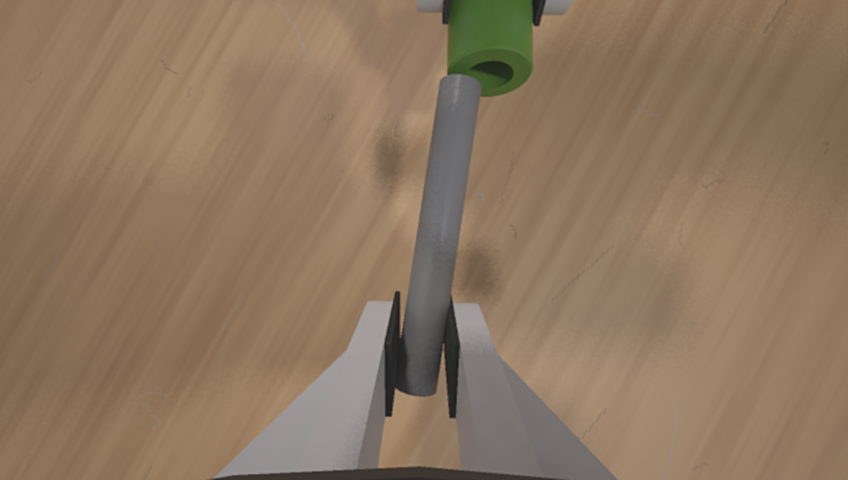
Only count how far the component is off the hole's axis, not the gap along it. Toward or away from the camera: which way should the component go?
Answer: Toward the camera

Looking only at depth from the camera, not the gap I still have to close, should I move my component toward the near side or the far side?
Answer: Toward the near side.

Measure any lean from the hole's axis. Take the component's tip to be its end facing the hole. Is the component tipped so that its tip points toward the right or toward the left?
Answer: Its tip points toward the right.

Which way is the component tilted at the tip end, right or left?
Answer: Right

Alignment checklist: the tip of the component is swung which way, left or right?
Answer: right

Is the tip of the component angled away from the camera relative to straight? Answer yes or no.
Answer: no

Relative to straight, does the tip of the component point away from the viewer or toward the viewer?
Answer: toward

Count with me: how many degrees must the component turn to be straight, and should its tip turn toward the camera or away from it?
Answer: 4 degrees, away from the camera.

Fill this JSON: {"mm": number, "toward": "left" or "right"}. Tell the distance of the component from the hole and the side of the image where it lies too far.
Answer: {"mm": 5.6, "toward": "left"}

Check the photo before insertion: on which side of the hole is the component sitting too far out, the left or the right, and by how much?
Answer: The left, 5.6 mm

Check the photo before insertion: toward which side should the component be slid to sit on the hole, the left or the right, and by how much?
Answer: The right, 5.6 mm
